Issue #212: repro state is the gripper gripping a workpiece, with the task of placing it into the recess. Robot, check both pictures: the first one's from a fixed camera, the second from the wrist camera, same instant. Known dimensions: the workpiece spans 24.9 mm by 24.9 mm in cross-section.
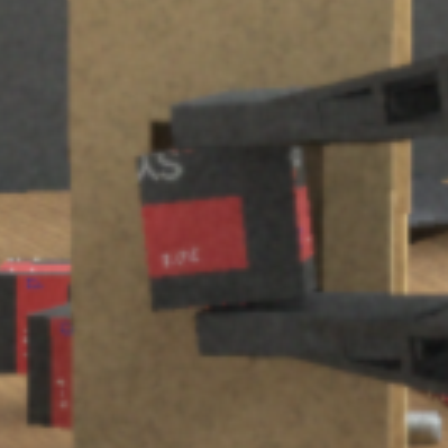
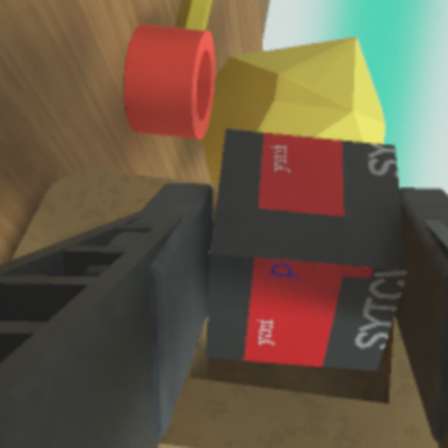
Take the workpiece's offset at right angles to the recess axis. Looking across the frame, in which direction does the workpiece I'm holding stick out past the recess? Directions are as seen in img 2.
To the left.
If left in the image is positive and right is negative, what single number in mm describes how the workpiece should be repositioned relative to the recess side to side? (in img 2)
-1 mm
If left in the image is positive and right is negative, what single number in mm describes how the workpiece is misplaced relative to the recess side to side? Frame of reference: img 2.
+1 mm
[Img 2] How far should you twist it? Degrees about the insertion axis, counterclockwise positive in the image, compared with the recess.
-7
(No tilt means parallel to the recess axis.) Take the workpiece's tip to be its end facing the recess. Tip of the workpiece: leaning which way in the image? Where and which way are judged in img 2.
Left
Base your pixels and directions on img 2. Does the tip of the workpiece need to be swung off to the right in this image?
Yes.
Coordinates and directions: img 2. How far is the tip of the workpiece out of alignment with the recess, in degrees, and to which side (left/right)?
4 degrees, left
